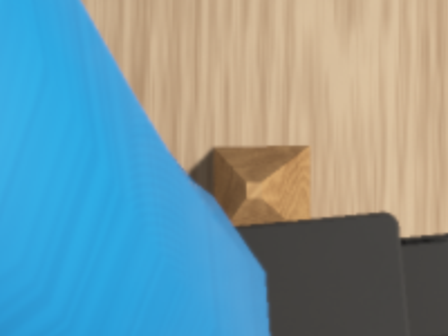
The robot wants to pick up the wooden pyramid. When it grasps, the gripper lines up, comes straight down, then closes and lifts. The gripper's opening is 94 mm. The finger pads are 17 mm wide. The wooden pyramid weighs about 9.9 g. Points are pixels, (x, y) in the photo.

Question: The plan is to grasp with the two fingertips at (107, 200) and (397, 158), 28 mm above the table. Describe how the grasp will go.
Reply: It's held firmly, and lifts cleanly.
